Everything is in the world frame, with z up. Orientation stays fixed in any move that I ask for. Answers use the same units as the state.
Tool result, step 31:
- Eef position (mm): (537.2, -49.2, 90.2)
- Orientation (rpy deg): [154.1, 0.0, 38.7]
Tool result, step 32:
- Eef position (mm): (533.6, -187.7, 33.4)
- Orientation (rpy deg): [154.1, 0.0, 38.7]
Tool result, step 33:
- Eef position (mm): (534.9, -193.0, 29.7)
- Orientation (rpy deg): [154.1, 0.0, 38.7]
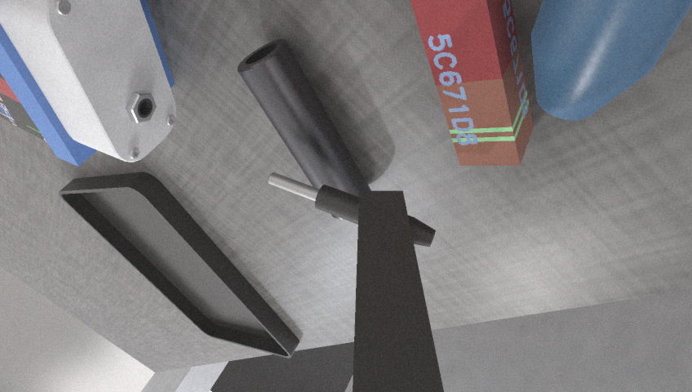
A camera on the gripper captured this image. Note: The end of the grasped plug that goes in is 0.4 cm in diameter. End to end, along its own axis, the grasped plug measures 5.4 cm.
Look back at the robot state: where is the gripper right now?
(534.9, -193.0, 29.7)
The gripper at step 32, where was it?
(533.6, -187.7, 33.4)
